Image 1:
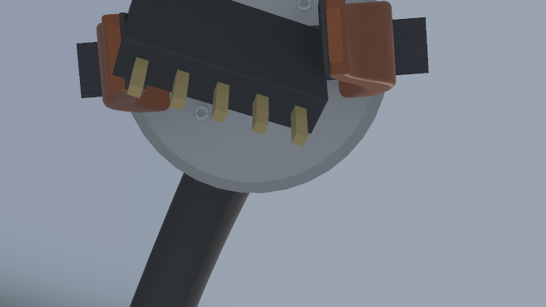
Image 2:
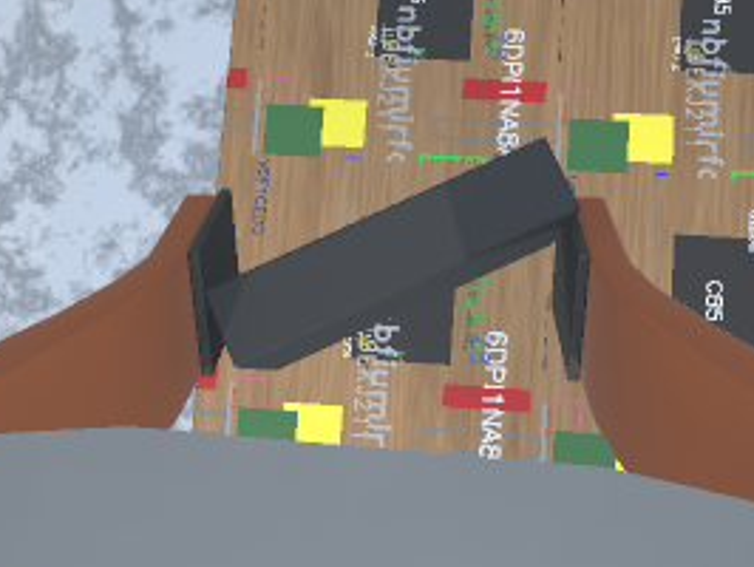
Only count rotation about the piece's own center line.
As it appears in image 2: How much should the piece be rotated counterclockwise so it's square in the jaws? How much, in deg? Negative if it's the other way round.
-25
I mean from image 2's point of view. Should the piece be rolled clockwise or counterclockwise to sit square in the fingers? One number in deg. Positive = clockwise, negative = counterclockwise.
25
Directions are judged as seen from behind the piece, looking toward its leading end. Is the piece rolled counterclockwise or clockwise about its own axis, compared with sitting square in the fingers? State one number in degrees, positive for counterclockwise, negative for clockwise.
25
